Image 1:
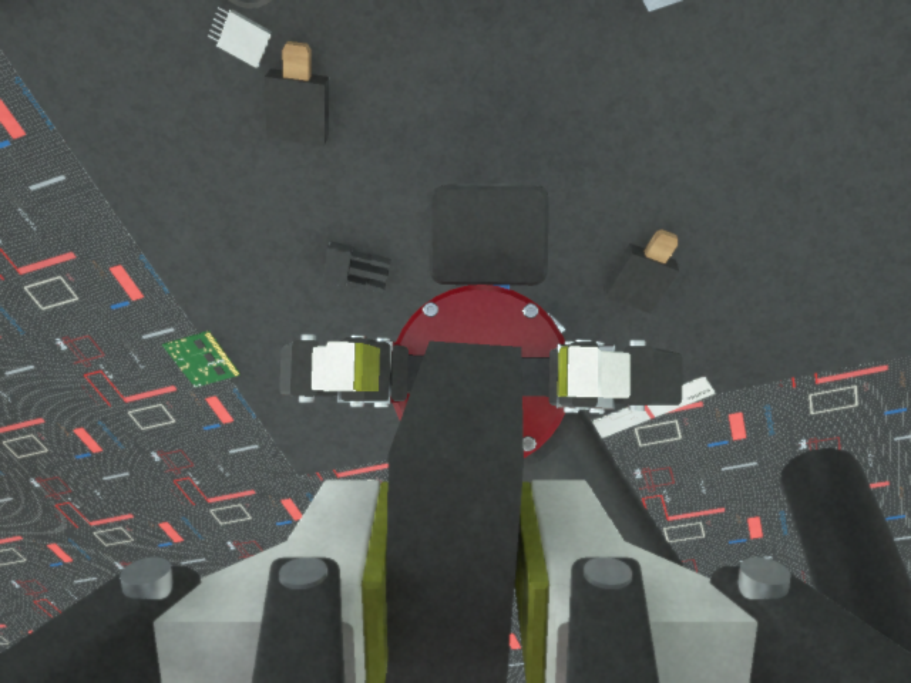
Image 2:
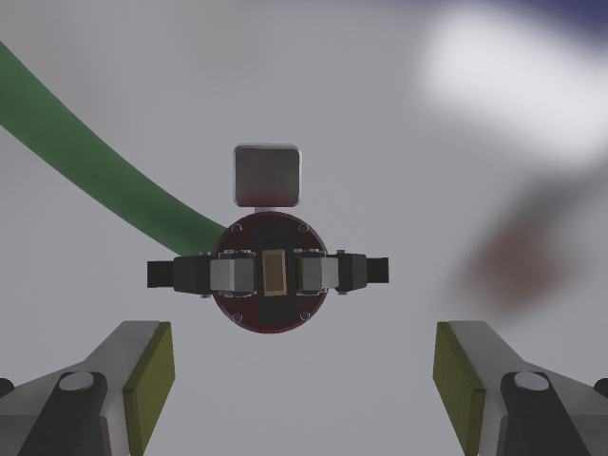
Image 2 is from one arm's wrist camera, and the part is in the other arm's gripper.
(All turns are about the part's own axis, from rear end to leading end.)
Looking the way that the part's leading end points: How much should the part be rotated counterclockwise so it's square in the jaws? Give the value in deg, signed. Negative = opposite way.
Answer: 2.4

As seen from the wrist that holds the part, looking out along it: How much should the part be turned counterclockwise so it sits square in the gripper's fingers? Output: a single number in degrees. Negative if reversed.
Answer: 2.4

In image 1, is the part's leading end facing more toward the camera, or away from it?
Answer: Away
